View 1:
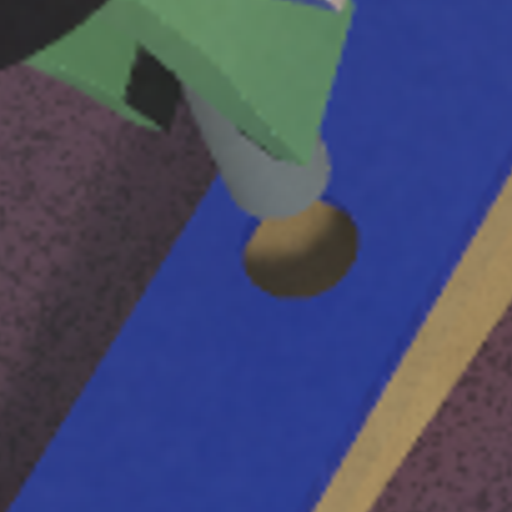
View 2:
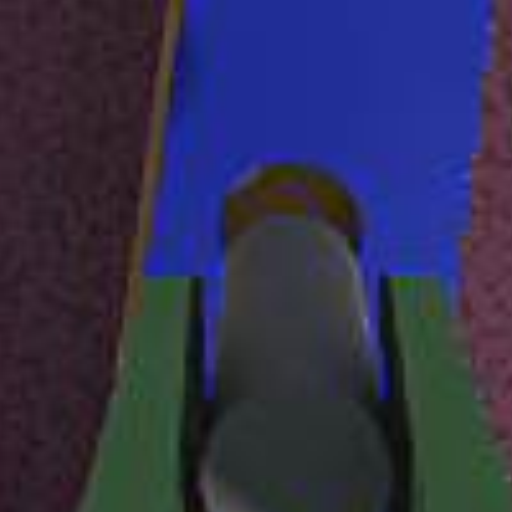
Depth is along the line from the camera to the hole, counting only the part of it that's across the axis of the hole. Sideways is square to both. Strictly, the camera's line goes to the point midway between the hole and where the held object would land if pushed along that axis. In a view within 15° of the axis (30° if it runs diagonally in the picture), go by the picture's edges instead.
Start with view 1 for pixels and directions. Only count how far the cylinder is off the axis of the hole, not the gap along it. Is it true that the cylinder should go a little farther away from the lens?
No
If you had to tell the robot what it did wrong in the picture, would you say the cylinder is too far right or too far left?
I'd say it's too far right.
